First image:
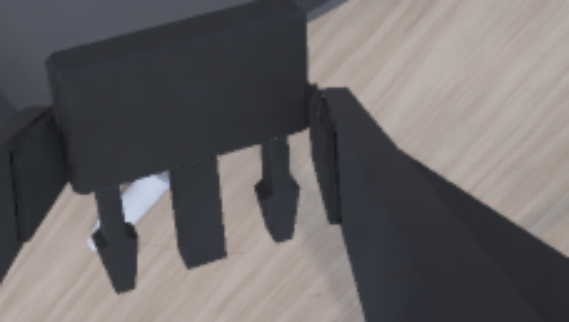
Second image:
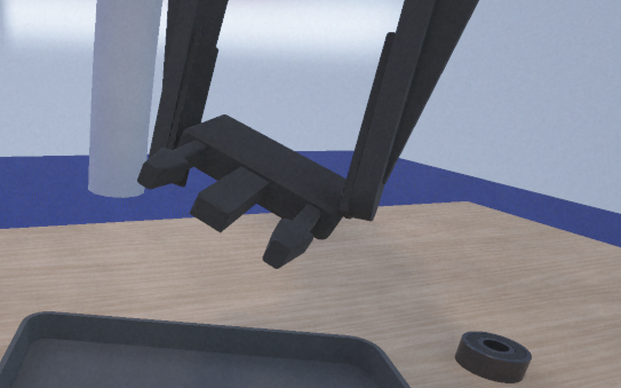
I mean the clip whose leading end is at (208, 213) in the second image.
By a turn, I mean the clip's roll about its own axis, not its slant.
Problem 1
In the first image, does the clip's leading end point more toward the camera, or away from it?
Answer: away
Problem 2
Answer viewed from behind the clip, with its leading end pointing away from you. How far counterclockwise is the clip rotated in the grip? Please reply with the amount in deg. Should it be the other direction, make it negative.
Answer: 20
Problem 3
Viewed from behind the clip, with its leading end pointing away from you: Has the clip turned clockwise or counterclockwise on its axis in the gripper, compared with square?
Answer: counterclockwise
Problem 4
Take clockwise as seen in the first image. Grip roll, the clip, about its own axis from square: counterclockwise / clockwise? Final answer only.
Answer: counterclockwise
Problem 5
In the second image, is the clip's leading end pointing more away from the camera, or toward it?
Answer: toward
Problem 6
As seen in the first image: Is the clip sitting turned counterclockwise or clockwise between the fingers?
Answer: counterclockwise
